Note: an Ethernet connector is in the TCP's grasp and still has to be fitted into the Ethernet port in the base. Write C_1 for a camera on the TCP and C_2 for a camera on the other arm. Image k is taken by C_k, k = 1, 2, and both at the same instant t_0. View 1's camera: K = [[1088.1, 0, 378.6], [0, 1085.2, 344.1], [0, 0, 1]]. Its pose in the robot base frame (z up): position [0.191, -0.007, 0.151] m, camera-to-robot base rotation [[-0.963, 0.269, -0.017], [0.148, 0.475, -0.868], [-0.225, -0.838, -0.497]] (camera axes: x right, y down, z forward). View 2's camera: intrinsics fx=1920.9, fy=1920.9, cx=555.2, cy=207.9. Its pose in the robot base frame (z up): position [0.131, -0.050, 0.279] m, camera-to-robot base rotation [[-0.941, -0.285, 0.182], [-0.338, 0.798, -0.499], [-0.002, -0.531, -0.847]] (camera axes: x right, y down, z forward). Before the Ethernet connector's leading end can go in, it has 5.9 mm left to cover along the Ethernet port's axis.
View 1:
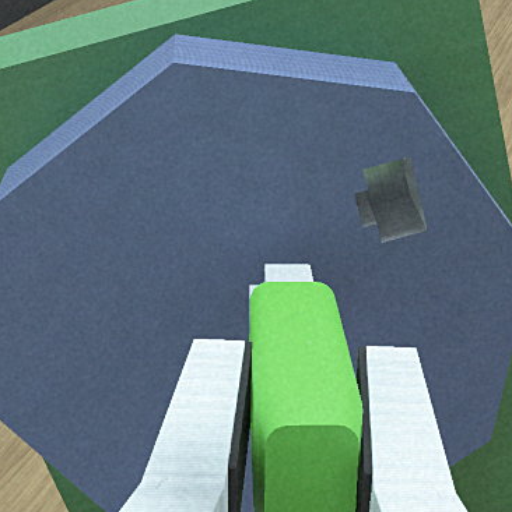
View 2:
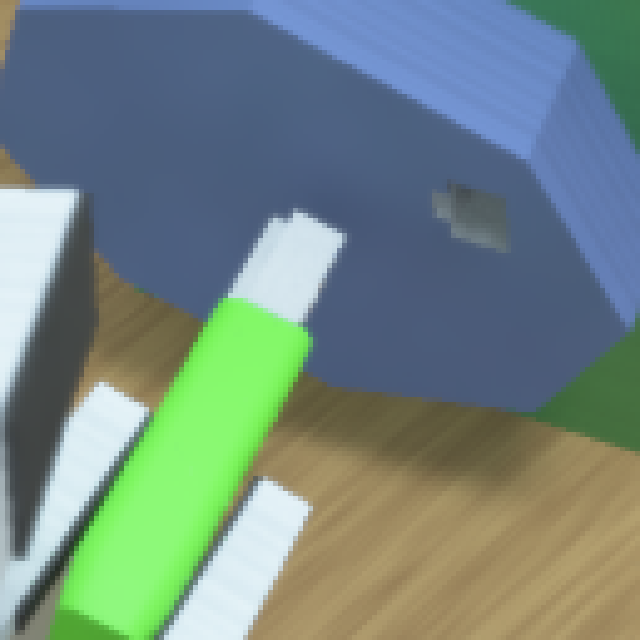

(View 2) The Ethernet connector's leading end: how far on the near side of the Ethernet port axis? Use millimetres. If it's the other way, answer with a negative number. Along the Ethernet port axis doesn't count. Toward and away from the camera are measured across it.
-13.8

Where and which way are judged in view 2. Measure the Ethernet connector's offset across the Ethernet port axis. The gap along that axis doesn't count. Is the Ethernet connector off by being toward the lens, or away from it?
Away from the lens, 13.8 mm.

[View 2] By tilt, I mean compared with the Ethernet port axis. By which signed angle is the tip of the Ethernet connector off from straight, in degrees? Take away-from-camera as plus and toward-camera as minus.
+6°

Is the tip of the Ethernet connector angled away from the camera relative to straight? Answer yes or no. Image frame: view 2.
yes

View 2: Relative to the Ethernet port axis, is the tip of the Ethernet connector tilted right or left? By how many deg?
2° right

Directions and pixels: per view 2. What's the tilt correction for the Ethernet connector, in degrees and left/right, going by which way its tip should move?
2° left

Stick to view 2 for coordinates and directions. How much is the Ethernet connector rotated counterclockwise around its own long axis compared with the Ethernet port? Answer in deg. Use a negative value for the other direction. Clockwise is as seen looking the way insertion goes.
-17

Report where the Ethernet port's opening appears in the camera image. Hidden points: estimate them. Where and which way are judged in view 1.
[395, 200]

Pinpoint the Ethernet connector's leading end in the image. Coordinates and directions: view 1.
[286, 301]

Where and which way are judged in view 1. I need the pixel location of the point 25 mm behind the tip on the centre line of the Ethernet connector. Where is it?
[295, 367]

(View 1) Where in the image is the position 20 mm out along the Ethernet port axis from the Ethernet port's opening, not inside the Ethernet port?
[419, 253]

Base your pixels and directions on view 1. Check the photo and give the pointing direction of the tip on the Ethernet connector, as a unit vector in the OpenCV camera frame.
[-0.12, -0.38, 0.92]

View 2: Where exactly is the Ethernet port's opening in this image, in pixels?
[478, 217]

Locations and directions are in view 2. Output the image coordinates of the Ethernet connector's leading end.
[311, 246]

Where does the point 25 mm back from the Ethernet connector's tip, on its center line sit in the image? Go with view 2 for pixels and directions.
[220, 410]

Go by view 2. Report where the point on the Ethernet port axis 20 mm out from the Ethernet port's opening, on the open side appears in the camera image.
[414, 360]

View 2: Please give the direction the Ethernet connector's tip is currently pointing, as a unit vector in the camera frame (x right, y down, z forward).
[0.33, -0.73, 0.59]

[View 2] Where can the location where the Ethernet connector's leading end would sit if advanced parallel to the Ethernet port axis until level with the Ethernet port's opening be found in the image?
[330, 207]

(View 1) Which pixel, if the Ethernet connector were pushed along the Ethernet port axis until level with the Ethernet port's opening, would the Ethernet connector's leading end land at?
[283, 284]

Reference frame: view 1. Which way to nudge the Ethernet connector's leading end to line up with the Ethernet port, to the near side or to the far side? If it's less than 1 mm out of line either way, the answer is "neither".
Near side

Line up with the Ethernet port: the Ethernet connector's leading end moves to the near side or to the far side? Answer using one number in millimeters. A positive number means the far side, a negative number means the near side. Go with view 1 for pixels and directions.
-8.1
